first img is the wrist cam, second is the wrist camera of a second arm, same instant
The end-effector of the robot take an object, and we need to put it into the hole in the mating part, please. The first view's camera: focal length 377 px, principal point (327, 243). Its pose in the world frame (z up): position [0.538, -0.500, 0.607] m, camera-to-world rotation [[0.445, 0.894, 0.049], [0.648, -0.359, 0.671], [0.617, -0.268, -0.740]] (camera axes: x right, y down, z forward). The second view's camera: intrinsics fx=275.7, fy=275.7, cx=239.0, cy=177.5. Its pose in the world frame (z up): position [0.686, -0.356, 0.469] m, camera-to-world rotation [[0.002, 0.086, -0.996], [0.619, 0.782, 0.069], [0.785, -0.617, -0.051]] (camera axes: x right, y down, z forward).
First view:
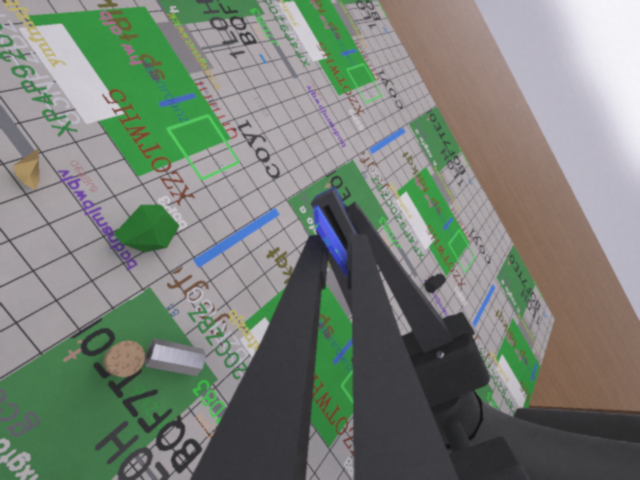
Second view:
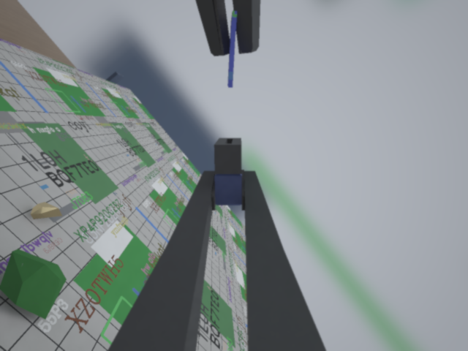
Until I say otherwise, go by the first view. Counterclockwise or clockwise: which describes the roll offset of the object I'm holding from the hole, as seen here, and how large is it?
Counterclockwise, 3°.

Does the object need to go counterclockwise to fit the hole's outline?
No

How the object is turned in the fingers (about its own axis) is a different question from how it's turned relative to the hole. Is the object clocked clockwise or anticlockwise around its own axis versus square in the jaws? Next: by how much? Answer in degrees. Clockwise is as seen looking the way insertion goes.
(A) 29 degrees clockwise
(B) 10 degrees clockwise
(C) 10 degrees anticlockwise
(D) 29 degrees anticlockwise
D

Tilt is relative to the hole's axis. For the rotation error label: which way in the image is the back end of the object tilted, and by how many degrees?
Right, 6°

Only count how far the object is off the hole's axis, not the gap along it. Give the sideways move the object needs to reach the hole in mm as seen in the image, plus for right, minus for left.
+2 mm

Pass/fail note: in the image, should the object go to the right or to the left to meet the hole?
To the right

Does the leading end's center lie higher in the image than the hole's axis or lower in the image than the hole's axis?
Higher

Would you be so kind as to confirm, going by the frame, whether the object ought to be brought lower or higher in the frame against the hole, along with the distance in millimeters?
Lower, 5 mm

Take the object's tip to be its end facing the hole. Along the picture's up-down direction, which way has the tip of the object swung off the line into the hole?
Upward

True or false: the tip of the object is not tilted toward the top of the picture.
False

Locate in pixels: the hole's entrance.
(336, 227)

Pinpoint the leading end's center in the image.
(329, 229)

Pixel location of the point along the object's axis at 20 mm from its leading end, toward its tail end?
(332, 243)

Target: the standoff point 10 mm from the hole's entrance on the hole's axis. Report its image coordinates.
(336, 232)

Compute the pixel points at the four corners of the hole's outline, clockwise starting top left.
(322, 207), (328, 204), (350, 247), (345, 250)

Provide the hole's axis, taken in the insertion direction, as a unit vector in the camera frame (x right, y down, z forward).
[0.06, -0.25, 0.97]

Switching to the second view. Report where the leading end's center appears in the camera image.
(229, 86)

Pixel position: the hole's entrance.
(229, 140)

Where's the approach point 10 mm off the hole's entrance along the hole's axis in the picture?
(229, 121)

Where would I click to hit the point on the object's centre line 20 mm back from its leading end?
(232, 44)

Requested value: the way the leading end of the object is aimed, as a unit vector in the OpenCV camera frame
[-0.07, 0.94, 0.34]

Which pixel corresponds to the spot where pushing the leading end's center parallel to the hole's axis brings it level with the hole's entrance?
(230, 139)

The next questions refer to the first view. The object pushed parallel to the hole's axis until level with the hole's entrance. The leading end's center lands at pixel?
(332, 217)
